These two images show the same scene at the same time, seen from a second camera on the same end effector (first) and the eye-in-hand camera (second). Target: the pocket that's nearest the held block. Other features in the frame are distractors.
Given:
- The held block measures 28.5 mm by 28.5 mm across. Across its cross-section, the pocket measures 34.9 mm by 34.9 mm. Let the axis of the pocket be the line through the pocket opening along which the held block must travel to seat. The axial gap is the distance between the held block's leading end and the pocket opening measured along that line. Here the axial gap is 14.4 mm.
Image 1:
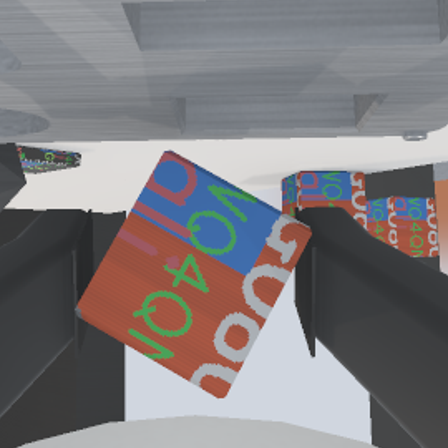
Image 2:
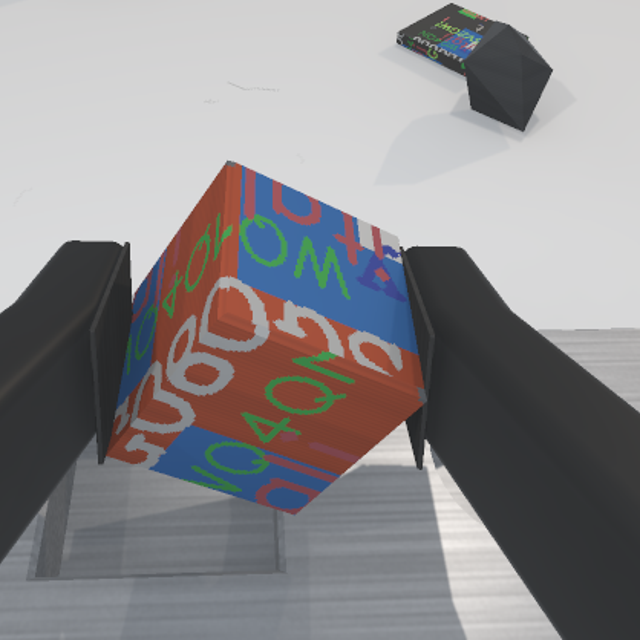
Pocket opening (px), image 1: x=273, y=116
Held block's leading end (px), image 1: x=236, y=194
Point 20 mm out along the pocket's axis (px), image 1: x=276, y=224
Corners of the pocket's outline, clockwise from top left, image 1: x=174, y=99, x=382, y=95, x=355, y=131, x=185, y=134
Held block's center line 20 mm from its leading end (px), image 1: x=183, y=290
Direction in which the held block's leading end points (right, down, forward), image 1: [0.49, -0.86, 0.15]
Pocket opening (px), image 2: x=164, y=459
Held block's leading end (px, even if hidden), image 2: x=207, y=401
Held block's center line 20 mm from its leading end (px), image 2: x=276, y=323
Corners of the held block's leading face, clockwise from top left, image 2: x=136, y=302, x=284, y=358, x=286, y=510, x=110, y=455
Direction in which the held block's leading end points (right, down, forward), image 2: [-0.50, 0.67, 0.54]
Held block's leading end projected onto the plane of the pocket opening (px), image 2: x=210, y=454
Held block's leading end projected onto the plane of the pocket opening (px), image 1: x=234, y=118

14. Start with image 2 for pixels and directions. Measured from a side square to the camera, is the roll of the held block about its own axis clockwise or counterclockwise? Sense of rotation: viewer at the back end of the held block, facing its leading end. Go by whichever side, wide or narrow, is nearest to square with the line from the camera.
Counterclockwise

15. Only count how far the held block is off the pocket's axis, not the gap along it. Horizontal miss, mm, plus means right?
7 mm

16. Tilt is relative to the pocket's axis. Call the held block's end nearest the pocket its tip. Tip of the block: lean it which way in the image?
Right

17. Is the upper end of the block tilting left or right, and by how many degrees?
Right, 30 degrees

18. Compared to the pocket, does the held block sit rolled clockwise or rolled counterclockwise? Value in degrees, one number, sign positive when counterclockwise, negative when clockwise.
-3

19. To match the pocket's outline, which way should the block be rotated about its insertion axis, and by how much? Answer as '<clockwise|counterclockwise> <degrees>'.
counterclockwise 3

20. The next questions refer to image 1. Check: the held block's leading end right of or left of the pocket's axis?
Left
